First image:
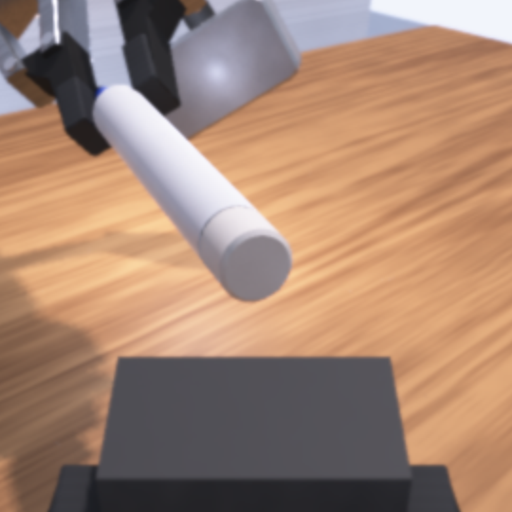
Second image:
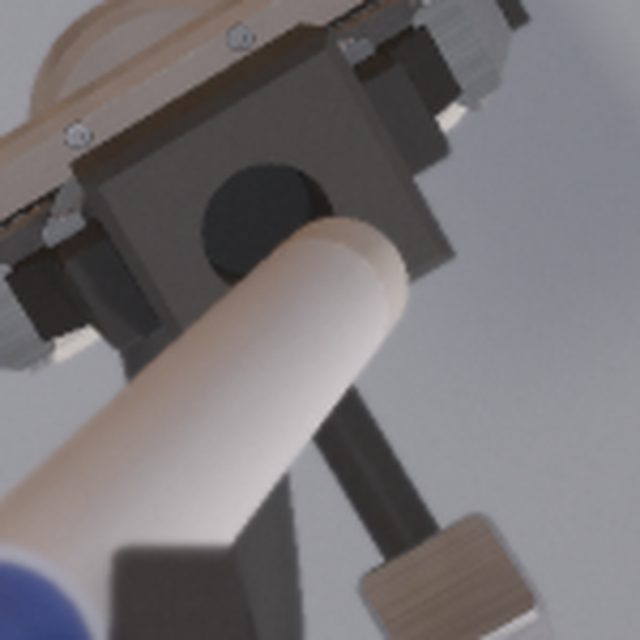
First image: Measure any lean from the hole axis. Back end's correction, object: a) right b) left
a

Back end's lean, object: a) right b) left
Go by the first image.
b

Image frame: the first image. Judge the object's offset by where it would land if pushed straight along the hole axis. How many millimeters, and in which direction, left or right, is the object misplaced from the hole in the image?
1.6 mm, right

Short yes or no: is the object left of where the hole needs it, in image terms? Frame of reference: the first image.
No

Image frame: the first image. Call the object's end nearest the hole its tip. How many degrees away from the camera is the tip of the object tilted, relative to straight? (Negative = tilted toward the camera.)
-7°

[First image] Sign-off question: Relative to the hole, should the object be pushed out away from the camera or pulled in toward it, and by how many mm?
Out away from the camera, 1.0 mm

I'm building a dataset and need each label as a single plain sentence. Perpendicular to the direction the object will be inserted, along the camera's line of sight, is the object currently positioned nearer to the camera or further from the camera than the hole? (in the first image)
It is positioned nearer to the camera.

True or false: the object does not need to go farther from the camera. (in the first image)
False
